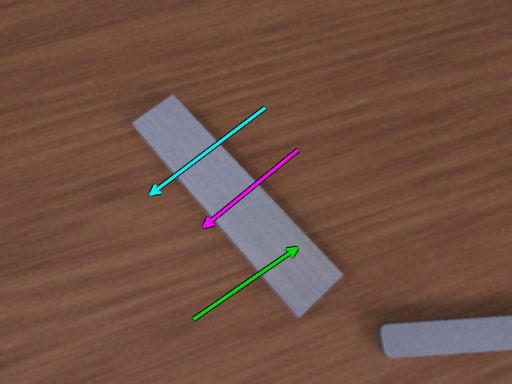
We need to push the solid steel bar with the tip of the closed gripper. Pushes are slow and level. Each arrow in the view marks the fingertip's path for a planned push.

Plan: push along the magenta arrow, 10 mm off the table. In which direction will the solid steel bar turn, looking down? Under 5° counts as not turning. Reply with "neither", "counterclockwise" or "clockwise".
clockwise
